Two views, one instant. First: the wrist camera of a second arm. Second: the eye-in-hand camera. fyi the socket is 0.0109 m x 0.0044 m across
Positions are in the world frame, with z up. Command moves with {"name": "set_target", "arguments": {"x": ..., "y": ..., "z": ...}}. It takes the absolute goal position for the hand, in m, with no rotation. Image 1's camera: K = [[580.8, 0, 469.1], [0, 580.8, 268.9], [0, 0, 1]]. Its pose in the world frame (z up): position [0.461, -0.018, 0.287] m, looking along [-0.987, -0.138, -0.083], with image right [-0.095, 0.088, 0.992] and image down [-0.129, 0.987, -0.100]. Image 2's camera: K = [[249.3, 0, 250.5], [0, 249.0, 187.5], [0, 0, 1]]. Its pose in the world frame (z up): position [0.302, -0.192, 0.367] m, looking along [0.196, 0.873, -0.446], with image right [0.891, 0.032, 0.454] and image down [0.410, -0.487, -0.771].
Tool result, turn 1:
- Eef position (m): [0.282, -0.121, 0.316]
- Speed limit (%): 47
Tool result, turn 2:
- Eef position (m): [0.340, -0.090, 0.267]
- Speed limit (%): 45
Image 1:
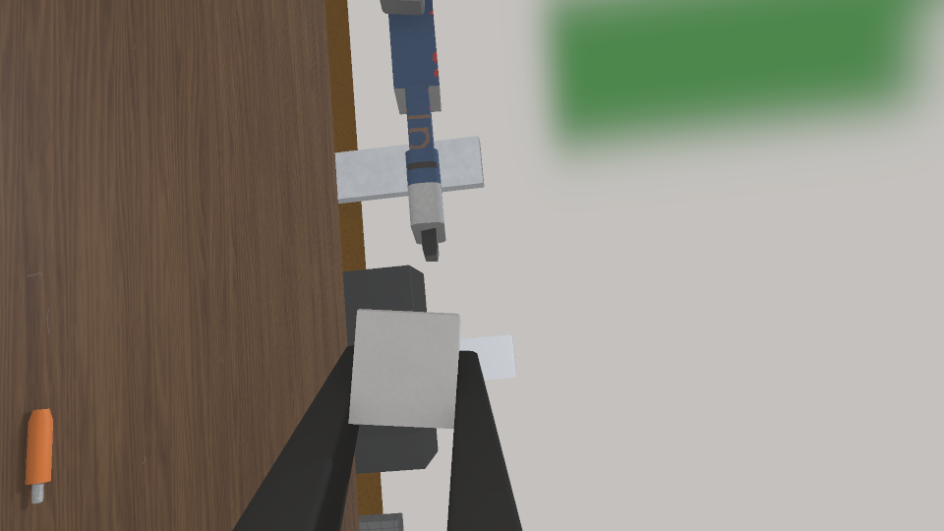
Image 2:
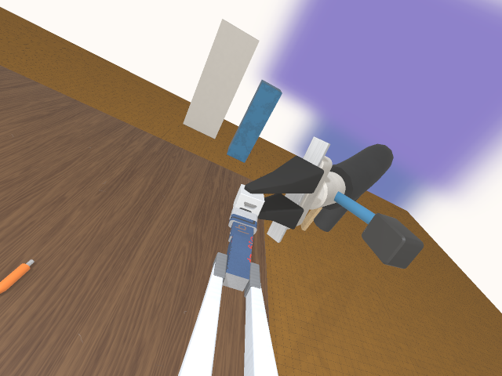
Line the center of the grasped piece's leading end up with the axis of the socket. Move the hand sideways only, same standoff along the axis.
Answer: {"name": "set_target", "arguments": {"x": 0.344, "y": -0.090, "z": 0.267}}
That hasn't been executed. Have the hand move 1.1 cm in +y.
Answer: {"name": "set_target", "arguments": {"x": 0.340, "y": -0.079, "z": 0.267}}
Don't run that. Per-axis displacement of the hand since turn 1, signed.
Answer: [0.058, 0.031, -0.049]
